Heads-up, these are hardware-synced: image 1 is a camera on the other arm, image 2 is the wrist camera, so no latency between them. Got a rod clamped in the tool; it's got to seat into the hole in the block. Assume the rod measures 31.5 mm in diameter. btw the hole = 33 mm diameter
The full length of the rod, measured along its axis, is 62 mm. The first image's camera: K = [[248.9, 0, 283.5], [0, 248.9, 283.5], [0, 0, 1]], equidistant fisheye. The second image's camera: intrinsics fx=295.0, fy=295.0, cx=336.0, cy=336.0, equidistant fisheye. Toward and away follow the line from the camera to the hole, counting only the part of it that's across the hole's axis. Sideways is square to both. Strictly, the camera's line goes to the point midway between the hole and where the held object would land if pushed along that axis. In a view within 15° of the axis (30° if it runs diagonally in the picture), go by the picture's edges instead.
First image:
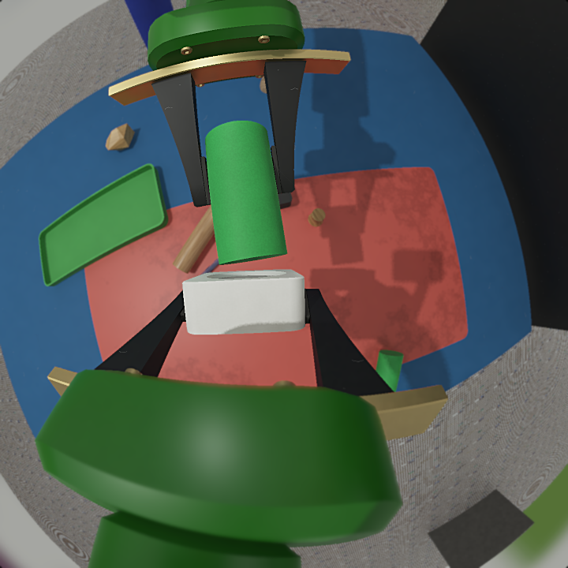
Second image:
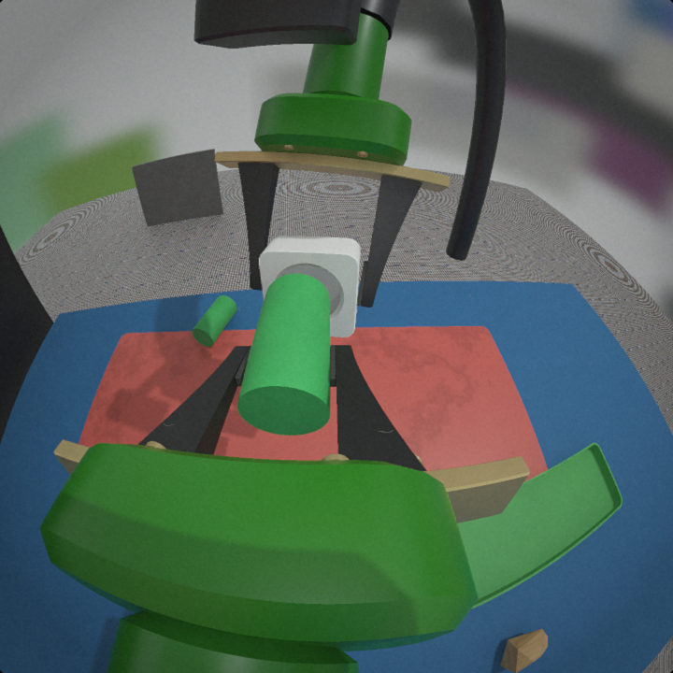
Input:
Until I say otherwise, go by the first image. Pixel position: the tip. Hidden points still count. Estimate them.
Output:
(253, 259)

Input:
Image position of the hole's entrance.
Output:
(246, 274)

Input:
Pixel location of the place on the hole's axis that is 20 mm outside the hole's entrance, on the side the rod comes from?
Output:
(244, 230)

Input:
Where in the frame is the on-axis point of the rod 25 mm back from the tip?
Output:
(245, 206)

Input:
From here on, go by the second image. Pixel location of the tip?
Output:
(297, 301)

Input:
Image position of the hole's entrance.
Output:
(307, 296)

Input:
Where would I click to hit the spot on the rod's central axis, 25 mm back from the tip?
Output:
(292, 337)

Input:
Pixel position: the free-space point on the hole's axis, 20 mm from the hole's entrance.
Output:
(299, 319)

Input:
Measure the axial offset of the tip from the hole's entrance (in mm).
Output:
6.8 mm

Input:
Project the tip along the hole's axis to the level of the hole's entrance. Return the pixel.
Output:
(300, 294)

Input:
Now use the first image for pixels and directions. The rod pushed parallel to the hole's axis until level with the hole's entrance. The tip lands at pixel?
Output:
(254, 274)

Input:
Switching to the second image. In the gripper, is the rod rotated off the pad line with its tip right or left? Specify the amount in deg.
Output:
0.0°

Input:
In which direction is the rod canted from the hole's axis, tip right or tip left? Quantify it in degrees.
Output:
left, 7.8°
